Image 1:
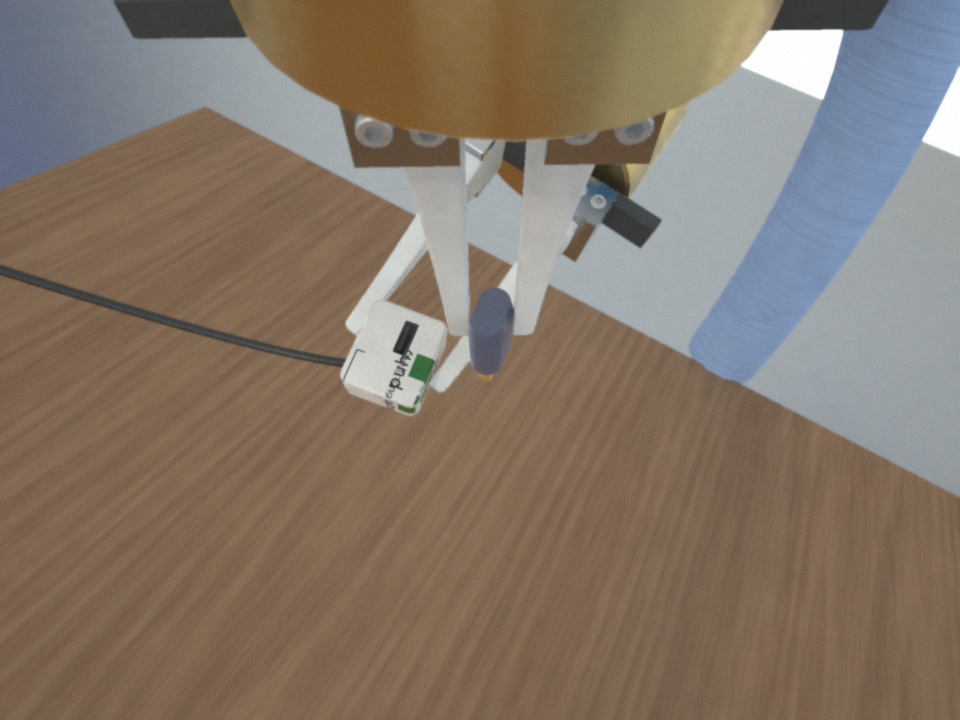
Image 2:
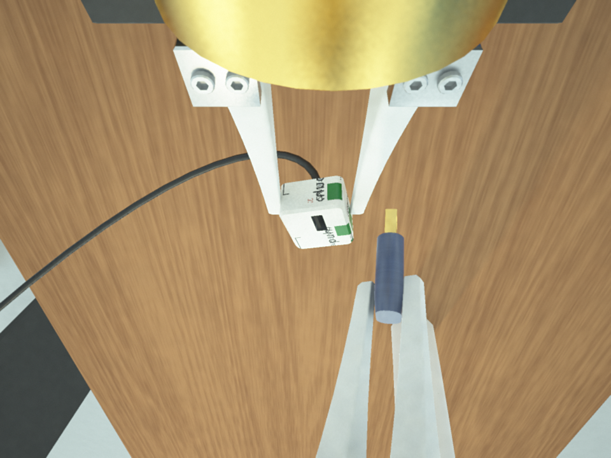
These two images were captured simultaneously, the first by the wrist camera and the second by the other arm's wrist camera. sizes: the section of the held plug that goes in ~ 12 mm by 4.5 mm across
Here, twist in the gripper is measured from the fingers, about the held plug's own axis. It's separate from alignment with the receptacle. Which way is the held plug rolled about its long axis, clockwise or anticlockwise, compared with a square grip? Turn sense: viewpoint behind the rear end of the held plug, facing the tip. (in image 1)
clockwise
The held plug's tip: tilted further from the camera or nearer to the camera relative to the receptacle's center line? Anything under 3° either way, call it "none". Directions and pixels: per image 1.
none
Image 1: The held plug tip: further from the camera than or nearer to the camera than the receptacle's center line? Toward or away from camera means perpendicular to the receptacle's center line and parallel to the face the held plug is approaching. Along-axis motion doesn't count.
nearer
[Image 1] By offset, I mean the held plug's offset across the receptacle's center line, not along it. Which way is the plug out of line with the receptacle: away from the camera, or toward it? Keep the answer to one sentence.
It is out of line toward the camera.
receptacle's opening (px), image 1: [405, 338]
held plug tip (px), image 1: [490, 363]
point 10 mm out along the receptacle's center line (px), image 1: [405, 327]
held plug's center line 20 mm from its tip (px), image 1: [490, 341]
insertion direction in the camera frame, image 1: [-0.10, 0.31, 0.95]
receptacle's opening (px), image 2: [319, 223]
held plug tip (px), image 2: [391, 216]
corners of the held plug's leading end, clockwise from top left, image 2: [385, 208], [397, 208], [397, 224], [386, 224]
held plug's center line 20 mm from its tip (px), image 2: [390, 260]
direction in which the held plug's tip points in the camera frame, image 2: [0.14, -0.86, 0.49]
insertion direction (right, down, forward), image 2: [0.02, -0.85, 0.53]
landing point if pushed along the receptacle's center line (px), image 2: [390, 212]
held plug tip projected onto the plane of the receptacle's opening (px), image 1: [490, 365]
